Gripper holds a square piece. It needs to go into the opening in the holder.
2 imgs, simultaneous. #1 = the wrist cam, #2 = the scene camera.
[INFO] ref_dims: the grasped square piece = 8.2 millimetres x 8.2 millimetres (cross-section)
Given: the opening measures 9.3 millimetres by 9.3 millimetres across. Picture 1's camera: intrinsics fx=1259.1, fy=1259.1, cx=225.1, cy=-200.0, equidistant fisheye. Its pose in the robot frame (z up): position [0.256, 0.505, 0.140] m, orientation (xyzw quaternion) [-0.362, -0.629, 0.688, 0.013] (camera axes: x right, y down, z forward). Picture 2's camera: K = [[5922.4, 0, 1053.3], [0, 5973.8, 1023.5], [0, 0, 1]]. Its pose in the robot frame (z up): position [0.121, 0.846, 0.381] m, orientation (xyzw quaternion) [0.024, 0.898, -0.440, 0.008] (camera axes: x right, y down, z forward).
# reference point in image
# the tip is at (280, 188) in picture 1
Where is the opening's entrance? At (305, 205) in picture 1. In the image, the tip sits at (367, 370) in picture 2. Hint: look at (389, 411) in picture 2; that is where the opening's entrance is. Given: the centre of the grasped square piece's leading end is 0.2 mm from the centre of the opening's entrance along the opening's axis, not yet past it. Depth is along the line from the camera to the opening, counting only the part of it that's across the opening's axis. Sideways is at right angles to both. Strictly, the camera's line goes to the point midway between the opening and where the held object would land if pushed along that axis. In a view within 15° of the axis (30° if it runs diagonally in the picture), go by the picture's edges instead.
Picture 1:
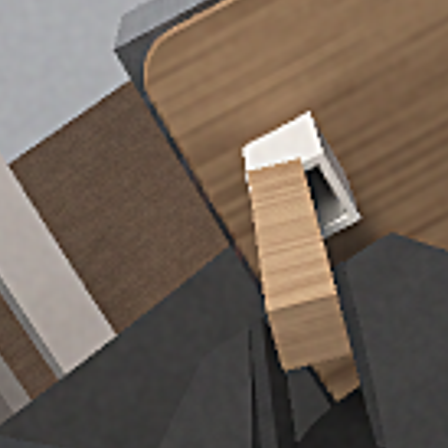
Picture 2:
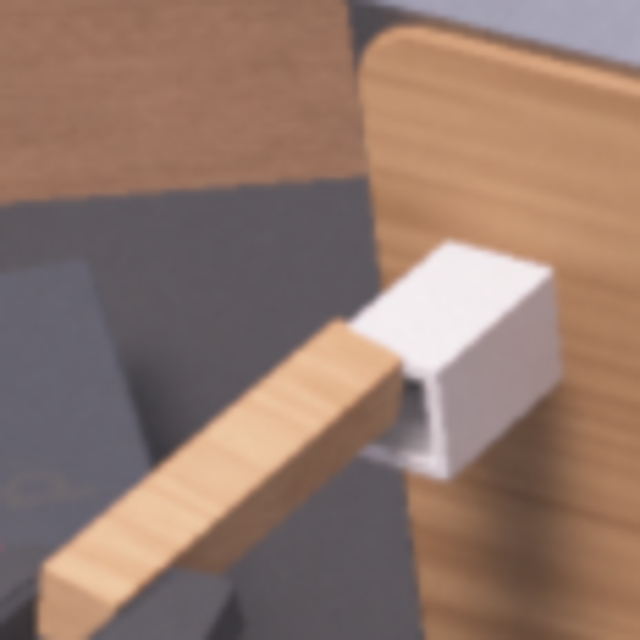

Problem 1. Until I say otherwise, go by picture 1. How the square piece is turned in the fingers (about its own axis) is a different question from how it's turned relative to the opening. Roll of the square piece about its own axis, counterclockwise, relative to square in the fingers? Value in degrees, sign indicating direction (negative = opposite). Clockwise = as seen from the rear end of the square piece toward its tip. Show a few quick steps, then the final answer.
Across its tip, its midline runs from (254, 195) to (306, 182)
Square in the fingers, that would run from (258, 204) to (302, 173)
So it's rolled about 22° clockwise
=> -22

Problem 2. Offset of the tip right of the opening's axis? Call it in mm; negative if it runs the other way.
-3.1

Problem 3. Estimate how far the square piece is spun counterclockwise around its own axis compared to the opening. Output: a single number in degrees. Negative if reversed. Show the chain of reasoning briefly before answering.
Across its tip, its midline runs from (254, 195) to (306, 182)
Matched to the opening, that would run from (256, 201) to (304, 176)
So it's rolled about 14° clockwise
=> -14

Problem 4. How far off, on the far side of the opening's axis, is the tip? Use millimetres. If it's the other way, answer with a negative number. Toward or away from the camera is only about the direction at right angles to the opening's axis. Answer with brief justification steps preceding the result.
Picture 1: tip at (280, 188), opening at (305, 205)
Picture 2: tip at (367, 370), opening at (389, 411)
Let g be the gap along the axis, d the offset away from picture 1's camera, and s the offset to the right in picture 1
s ≈ -3.1 mm
In picture 1 it looks -3.3 mm out along the axis: 0.37 g + 0.93 d + 0.02 s = -3.3
In picture 2 it looks -1.0 mm out along the axis: 0.74 g + 0.59 d - 0.32 s = -1.0
Solving: g = 0.1 mm, d = -3.5 mm
=> -3.5

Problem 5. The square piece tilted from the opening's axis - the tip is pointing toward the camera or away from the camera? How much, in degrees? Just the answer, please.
0 deg
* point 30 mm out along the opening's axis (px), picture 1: (326, 287)
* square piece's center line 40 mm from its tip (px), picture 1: (303, 301)
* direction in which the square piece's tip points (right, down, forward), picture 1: [-0.03, -0.04, 1.00]
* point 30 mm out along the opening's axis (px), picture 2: (214, 563)
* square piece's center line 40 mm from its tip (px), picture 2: (129, 573)
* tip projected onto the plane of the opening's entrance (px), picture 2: (368, 369)
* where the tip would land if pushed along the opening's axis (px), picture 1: (280, 188)

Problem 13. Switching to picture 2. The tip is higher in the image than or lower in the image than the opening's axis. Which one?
higher
